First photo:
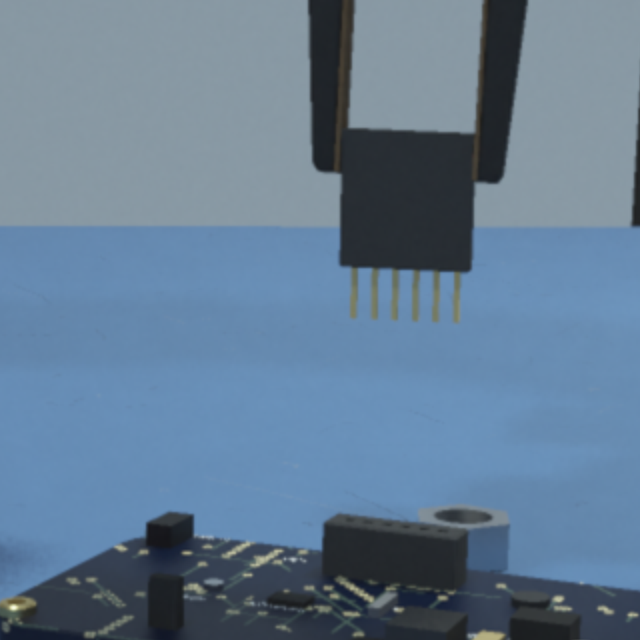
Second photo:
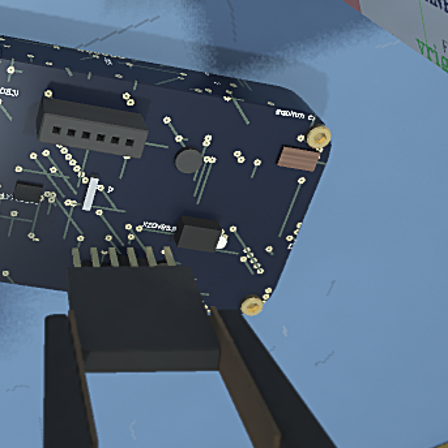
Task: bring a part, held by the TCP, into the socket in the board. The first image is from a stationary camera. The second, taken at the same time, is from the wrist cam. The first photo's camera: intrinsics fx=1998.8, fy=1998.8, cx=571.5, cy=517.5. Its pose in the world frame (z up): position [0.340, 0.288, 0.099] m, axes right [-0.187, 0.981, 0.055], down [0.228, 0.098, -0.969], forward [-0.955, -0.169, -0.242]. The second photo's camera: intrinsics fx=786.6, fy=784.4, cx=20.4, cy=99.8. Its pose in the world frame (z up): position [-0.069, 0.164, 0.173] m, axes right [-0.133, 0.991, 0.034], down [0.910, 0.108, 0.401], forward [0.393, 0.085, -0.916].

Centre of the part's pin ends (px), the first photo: (404, 320)
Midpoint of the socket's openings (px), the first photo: (395, 524)
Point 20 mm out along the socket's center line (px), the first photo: (399, 414)
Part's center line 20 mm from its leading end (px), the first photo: (407, 201)
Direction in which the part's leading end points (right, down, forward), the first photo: [-0.04, 0.98, 0.21]
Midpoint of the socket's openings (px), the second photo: (93, 136)
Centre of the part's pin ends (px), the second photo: (120, 249)
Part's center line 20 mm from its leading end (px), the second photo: (137, 314)
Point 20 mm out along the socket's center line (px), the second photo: (104, 179)
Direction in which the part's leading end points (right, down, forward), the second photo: [-0.02, -0.37, 0.93]
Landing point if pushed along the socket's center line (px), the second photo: (96, 158)
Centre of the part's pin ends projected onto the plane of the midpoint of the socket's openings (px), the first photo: (397, 533)
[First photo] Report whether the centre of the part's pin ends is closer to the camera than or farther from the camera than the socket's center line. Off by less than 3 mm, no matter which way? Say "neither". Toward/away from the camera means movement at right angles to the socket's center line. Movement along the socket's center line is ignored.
Closer
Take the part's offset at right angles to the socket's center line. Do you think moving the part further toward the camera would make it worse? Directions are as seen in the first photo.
Yes
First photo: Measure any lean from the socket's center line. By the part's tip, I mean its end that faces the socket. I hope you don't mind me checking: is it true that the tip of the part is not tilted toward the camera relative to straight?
No
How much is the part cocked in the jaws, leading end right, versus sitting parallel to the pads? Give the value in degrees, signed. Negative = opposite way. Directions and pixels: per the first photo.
+1
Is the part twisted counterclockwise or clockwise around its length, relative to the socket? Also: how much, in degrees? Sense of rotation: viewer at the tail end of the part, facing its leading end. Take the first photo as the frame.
12 deg counterclockwise
